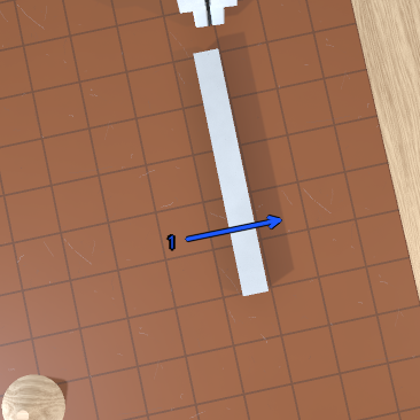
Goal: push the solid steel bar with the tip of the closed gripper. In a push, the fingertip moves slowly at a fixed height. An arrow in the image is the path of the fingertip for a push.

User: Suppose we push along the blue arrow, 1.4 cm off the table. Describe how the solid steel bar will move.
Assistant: It slides, and turns counterclockwise by about 30° (seen from above).
